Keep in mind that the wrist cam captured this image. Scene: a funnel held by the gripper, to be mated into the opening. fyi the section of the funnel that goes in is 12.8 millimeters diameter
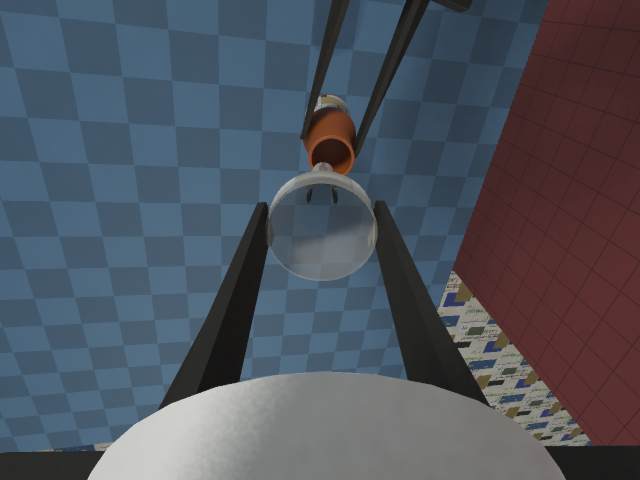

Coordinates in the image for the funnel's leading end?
(322, 172)

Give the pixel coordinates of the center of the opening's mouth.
(331, 158)

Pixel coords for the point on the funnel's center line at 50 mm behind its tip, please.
(321, 217)

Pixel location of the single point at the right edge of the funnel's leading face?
(333, 172)

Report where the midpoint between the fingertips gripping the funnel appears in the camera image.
(321, 216)

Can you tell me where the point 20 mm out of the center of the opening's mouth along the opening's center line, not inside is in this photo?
(332, 170)

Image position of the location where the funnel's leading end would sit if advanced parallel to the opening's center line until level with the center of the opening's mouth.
(322, 158)

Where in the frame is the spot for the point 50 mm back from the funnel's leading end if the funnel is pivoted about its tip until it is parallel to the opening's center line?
(324, 217)

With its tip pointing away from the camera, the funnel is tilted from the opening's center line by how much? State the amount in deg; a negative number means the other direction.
0.0
